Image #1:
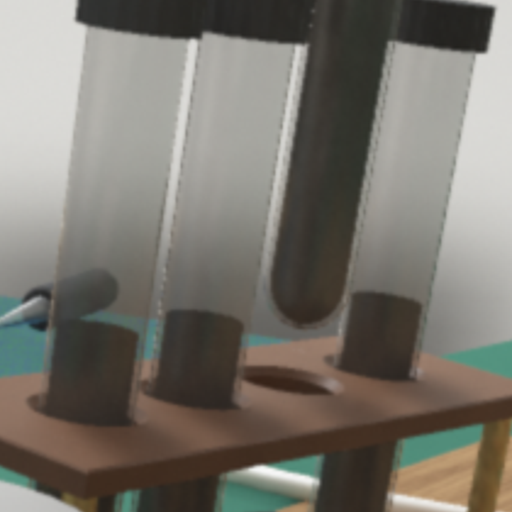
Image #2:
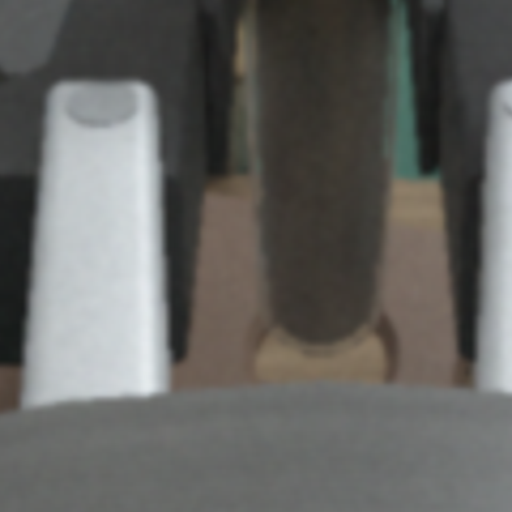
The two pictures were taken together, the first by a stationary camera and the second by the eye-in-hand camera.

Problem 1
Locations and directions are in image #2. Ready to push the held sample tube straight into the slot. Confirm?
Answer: Yes. It's lined up and straight, so slide it straight in.
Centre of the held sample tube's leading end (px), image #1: (300, 327)
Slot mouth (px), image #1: (289, 379)
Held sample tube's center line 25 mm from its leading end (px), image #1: (325, 176)
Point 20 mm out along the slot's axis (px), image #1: (308, 261)
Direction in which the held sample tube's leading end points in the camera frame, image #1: [-0.13, 0.94, 0.32]
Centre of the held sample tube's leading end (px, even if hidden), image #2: (320, 320)
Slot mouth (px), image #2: (321, 352)
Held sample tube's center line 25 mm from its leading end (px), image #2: (321, 207)
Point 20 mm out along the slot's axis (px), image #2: (321, 269)
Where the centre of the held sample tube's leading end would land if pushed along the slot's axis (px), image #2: (320, 356)
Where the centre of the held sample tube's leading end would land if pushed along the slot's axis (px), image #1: (291, 380)
